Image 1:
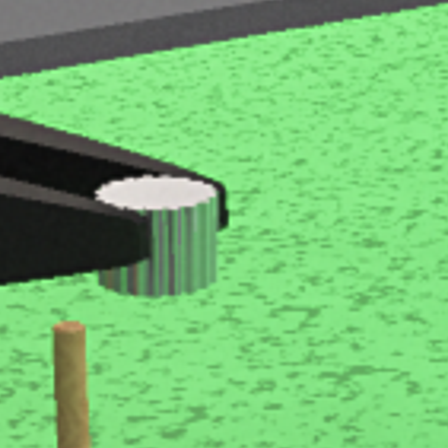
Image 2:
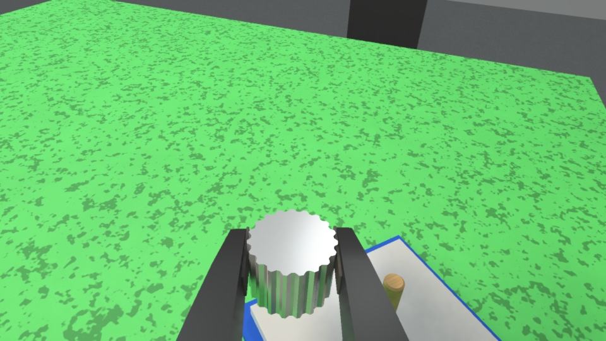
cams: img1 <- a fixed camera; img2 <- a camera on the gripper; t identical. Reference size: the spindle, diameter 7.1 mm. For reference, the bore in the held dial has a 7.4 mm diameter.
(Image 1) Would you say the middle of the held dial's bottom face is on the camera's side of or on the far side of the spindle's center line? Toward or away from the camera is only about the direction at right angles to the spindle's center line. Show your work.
Image 1: lower end at (157, 279), spindle at (68, 324)
Image 2: lower end at (290, 281), spindle at (394, 281)
Let g be the gap along the axis, d the offset away from image 1's camera, and s the offset to the right in image 1
s ≈ 19.6 mm
In image 1 it looks 8.8 mm out along the axis: 0.96 g + 0.27 d = 8.8
In image 2 it looks -11.8 mm out along the axis: 0.62 g - 0.69 d + 0.38 s = -11.8
Solving: g = 1.1 mm, d = 28.8 mm
=> Far side
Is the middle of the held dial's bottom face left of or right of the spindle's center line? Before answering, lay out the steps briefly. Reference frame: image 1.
Lower end at (157, 279), spindle at (68, 324)
Gap along the axis ≈ 1.0 mm
Pushed straight on, it lands at (157, 283)
Its miss has a component of 91.0 px right
Scale that way ≈ 4.63 px/mm
Offset = 91.0 / 4.63 = 19.7 mm
=> Right
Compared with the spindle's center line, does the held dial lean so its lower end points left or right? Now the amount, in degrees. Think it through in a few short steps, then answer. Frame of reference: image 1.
Lower end at (157, 279)
10 mm back along its center line: (156, 235)
If it were straight, that would be at (155, 235)
The difference has a component of 1.1 px right
At about 4.54 px/mm, that's 1.1 / 4.54 = 0.2 mm
Its top leans asin(0.2 / 10) = 1° that way, so its lower end points left
=> Left, 1 degree
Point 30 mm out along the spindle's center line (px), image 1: (61, 186)
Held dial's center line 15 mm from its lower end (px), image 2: (292, 250)
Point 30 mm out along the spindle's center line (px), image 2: (413, 217)
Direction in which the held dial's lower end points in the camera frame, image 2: [-0.05, 0.81, 0.58]
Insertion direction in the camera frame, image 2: [-0.03, 0.78, 0.62]
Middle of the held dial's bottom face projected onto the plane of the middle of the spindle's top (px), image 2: (290, 283)
